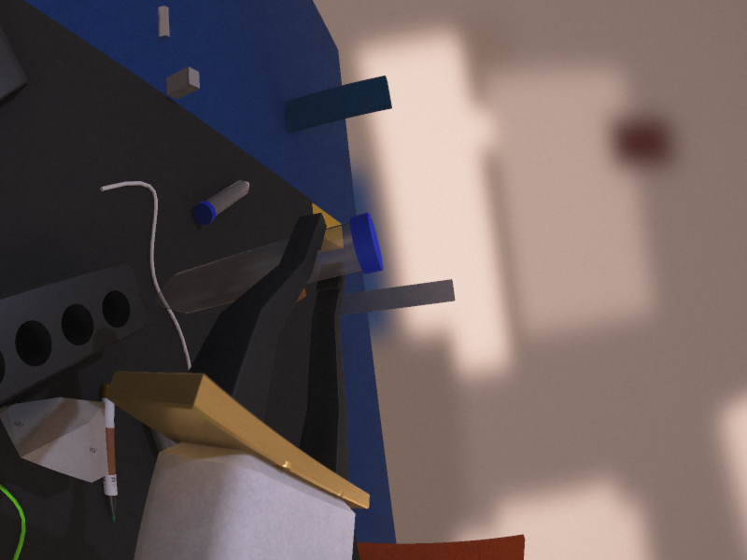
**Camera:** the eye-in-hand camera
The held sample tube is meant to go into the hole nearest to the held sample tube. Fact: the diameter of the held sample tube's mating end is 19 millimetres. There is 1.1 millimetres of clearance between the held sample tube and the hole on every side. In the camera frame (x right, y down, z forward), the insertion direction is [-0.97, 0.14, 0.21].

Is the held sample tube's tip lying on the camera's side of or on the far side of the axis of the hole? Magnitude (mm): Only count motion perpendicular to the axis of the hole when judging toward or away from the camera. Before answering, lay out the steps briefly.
Tip at (157,300), hole at (116,309)
Gap along the axis ≈ 45.2 mm
Pushed straight in, it lands at (107,309)
Its miss has a component of 9.0 px towards the camera
Scale that way ≈ 1.33 px/mm
Offset = 9.0 / 1.33 = 6.8 mm
So: Camera's side, 6.8 mm
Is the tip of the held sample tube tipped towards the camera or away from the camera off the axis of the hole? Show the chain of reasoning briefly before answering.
Tip at (157,300)
50 mm back along its center line: (243,275)
If it were straight, that would be at (240,287)
The difference has a component of 5.9 px away from the camera
At about 1.3 px/mm, that's 5.9 / 1.3 = 4.5 mm
Its back end leans asin(4.5 / 50) = 5° that way, so its tip points towards the camera
So: Towards
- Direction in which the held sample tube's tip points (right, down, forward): [-0.97, 0.23, 0.12]
